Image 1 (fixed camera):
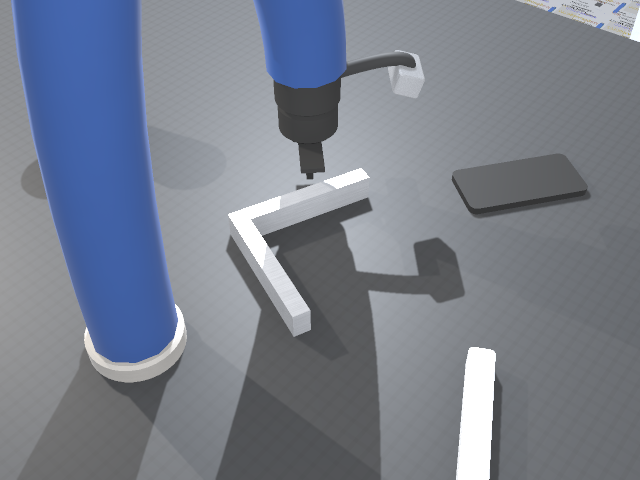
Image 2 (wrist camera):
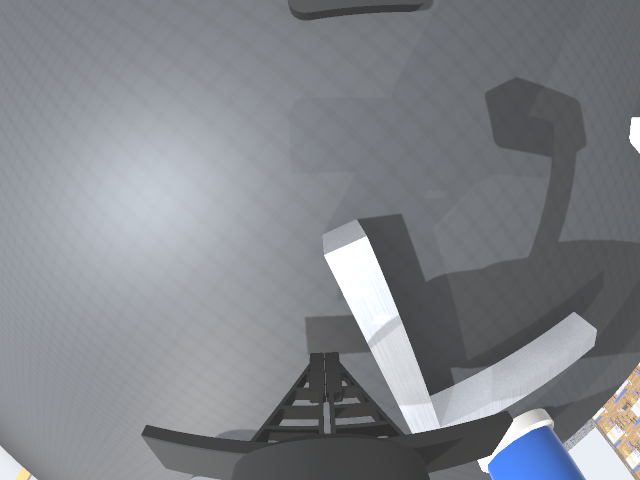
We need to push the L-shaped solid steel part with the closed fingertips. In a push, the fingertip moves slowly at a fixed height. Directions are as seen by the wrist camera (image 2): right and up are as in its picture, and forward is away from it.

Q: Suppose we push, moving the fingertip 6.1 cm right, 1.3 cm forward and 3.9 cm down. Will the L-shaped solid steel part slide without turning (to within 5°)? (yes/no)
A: yes

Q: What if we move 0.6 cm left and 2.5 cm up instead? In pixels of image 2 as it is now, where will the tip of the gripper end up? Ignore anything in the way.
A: (312, 309)

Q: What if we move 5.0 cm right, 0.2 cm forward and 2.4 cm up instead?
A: (423, 308)
